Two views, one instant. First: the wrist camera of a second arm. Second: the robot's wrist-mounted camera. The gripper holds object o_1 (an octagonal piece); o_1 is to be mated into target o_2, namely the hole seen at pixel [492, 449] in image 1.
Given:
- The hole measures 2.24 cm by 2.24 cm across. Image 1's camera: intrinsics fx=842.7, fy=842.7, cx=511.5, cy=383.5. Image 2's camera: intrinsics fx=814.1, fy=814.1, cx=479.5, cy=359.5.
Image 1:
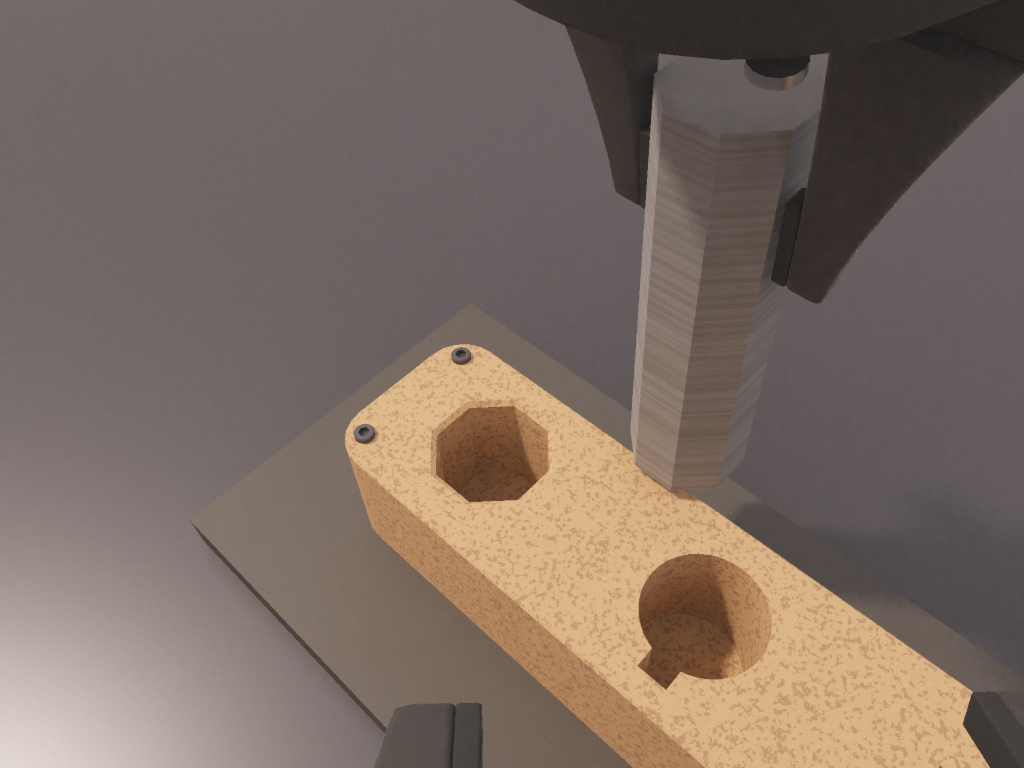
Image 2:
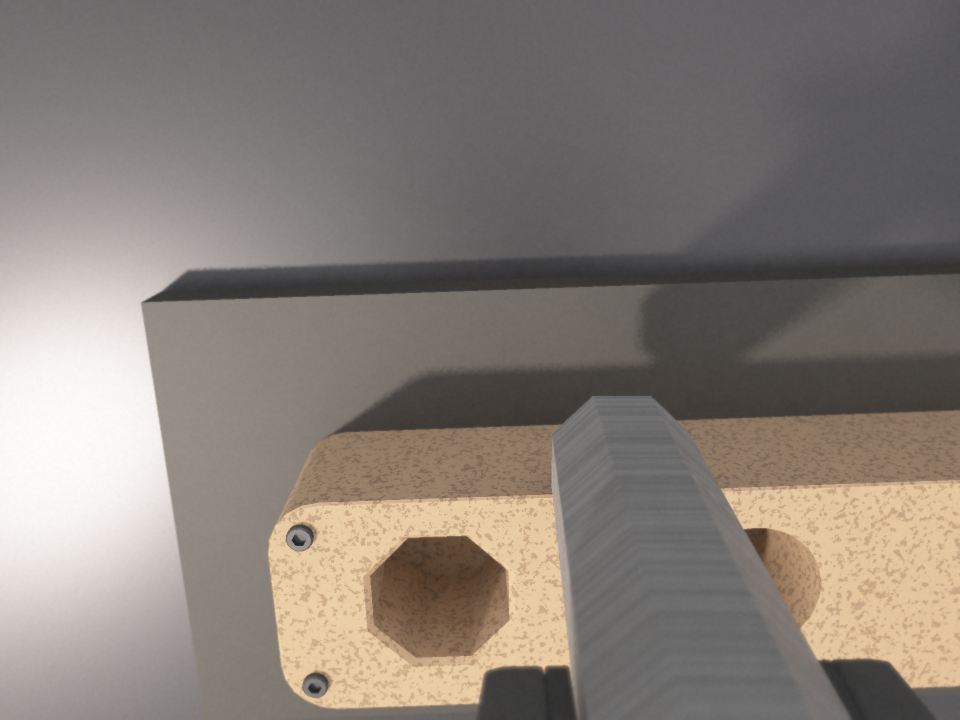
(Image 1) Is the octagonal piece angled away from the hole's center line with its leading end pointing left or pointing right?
right
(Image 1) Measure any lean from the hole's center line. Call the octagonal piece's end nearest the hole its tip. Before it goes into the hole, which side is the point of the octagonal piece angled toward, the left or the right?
It's angled toward the right.
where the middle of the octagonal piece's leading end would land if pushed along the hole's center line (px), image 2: (617, 453)
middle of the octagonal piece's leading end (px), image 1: (685, 444)
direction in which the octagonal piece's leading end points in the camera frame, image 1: [0.07, 0.65, 0.76]
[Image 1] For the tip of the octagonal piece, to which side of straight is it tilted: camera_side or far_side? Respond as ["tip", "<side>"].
["tip", "camera_side"]
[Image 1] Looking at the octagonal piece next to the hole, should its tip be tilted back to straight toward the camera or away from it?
Its tip should be tilted back away from the camera.
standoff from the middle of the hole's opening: 2 mm
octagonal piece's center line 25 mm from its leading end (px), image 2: (645, 542)
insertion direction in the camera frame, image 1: [0.03, 0.62, 0.78]
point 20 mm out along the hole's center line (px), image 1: (486, 386)
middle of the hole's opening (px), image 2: (440, 601)
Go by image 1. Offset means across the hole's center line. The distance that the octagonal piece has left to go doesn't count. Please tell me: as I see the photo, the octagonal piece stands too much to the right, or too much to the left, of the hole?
Too much to the right
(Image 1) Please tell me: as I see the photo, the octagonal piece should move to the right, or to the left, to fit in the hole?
To the left
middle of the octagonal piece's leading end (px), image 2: (619, 460)
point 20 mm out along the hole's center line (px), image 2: (435, 683)
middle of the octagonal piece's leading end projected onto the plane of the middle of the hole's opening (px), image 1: (684, 451)
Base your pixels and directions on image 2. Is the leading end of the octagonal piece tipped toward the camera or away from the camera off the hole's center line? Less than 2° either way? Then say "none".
none
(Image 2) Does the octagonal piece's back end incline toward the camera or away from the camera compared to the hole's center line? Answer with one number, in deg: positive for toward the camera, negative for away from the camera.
0
